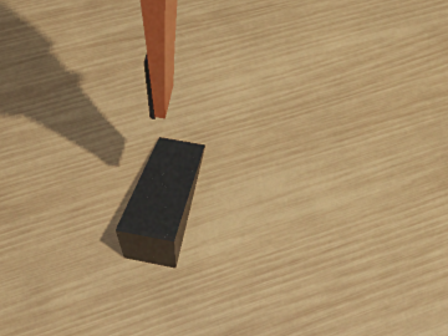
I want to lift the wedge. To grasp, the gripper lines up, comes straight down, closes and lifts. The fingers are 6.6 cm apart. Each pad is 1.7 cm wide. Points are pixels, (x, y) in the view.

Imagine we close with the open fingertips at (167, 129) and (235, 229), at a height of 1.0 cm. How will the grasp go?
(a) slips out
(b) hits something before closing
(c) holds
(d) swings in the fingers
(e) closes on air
a
